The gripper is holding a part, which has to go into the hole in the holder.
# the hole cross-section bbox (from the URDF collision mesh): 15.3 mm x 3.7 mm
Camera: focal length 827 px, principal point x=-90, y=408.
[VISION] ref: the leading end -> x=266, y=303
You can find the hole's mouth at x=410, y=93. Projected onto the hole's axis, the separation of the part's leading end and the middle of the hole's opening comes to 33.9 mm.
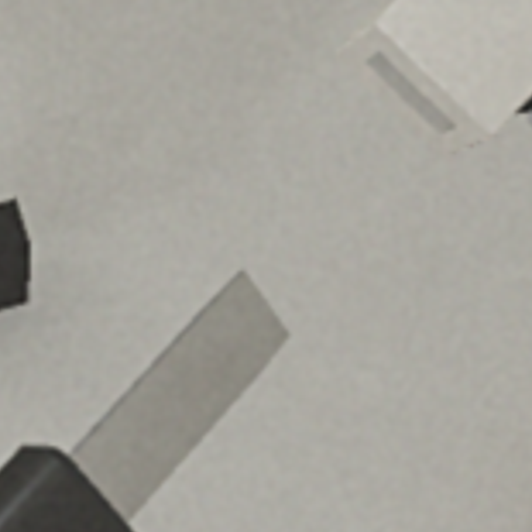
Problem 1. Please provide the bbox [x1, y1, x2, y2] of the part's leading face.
[240, 269, 290, 335]

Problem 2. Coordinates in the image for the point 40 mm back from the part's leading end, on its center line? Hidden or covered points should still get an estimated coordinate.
x=87, y=501

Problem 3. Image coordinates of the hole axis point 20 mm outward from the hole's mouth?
x=314, y=198

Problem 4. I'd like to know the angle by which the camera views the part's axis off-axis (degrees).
59 degrees

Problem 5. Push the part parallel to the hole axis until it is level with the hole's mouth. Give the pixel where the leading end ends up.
x=422, y=131

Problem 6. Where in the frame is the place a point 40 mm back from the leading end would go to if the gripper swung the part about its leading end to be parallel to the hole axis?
x=81, y=505

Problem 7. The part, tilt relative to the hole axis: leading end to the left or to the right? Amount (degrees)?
0 degrees

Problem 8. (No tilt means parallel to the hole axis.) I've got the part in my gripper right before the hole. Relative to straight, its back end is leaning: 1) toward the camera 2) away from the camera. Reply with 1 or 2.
1

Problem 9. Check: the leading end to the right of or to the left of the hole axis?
Right

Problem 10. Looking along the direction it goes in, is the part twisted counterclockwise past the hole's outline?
No.

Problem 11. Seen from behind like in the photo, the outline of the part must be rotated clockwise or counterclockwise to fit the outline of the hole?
counterclockwise

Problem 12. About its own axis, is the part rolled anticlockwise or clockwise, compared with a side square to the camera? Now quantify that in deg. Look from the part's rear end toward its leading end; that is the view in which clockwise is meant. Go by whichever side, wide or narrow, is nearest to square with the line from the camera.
Clockwise, 30 degrees

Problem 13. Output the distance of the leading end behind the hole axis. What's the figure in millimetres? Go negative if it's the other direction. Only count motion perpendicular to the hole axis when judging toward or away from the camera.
5.3
